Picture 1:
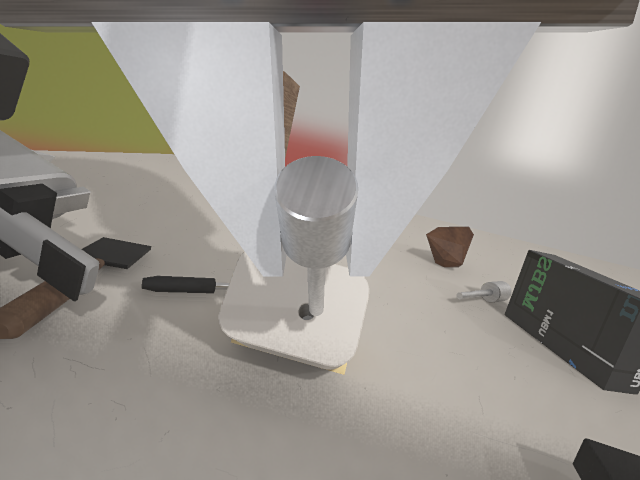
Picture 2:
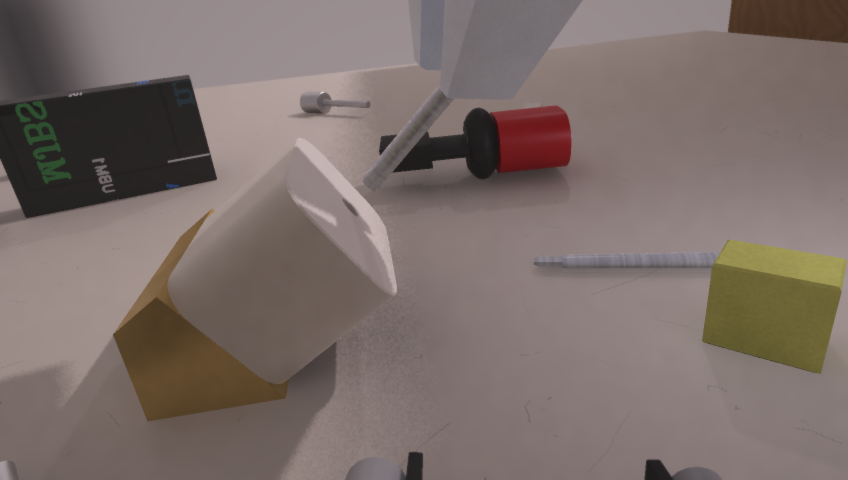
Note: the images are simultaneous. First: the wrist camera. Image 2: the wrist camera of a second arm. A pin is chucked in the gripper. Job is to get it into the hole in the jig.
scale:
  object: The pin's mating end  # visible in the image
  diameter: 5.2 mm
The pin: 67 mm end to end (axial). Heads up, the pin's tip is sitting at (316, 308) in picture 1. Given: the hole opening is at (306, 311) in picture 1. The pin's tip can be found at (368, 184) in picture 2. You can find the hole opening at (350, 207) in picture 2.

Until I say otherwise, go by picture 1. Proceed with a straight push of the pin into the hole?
Not yet. Swing the pin's tail end 11.3° down in the image, pivoting on its tip. Move the pin 3.4 mm left. Then guide it straight in.
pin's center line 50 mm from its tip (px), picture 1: (316, 232)
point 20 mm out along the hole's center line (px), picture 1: (305, 300)
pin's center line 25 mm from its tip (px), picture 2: (429, 112)
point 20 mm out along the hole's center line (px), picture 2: (408, 158)
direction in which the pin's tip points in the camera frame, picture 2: [-0.65, 0.71, 0.28]
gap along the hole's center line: 7.1 mm
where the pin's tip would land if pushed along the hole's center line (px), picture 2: (349, 201)
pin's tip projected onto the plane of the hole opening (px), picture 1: (316, 312)

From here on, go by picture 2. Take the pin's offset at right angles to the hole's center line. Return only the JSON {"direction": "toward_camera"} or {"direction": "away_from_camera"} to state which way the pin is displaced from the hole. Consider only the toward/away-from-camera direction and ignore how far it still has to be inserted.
{"direction": "away_from_camera"}

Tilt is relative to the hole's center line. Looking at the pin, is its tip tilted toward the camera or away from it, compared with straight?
away

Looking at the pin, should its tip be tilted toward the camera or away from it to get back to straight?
toward

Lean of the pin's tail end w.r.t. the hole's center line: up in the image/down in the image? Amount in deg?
up, 9.6°
